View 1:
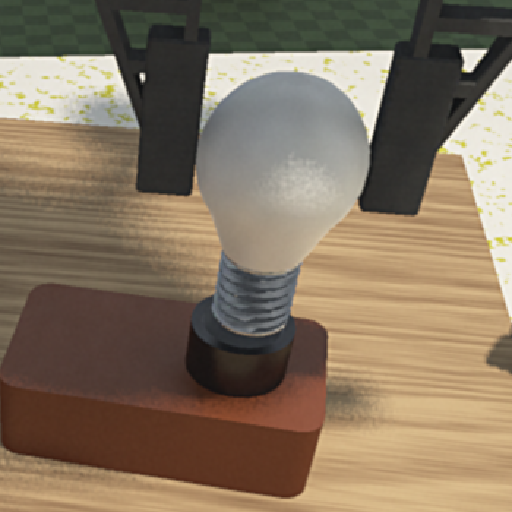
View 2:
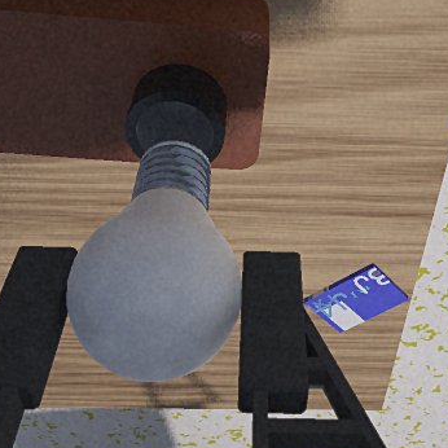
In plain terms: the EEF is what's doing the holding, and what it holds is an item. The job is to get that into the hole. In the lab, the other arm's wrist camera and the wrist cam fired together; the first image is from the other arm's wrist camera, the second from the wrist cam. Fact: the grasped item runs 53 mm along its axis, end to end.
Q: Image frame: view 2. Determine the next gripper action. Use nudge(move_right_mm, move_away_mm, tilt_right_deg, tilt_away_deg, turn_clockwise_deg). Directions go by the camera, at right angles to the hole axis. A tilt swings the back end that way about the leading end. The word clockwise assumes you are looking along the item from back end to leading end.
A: nudge(-1.5, -4.8, -1, -1, 0)
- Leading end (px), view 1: [249, 313]
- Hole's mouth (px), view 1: [243, 322]
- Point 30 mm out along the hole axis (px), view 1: [265, 205]
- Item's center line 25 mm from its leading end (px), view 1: [270, 214]
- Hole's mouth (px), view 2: [175, 134]
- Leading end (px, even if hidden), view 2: [175, 167]
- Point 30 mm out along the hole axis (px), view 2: [158, 222]
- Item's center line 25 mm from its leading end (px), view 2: [163, 245]
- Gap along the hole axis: 6 mm
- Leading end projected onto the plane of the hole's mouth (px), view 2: [178, 150]
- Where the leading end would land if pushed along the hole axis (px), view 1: [245, 336]
